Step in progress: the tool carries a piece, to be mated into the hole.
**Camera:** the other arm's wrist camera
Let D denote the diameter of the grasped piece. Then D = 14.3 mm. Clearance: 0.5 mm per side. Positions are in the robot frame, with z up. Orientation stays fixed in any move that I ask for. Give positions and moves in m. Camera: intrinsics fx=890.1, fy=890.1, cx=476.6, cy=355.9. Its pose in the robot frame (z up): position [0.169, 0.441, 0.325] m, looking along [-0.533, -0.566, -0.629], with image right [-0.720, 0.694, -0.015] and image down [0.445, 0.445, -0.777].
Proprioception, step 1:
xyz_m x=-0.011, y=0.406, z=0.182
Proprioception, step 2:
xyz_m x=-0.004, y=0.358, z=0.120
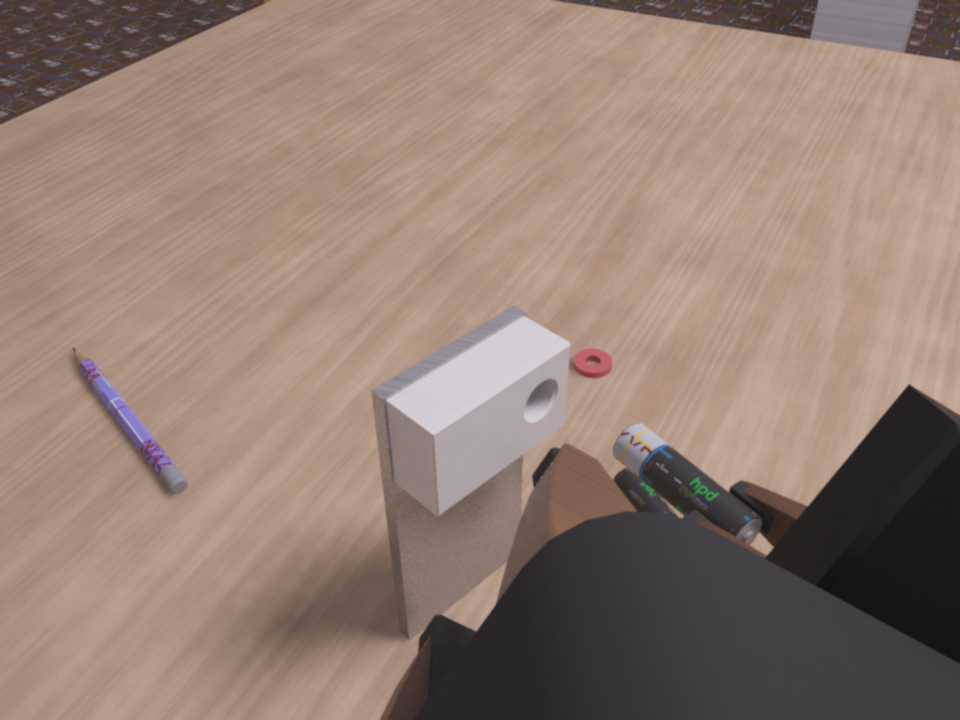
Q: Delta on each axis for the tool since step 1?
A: x=0.007, y=-0.048, z=-0.062
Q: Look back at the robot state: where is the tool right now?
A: x=-0.004, y=0.358, z=0.120
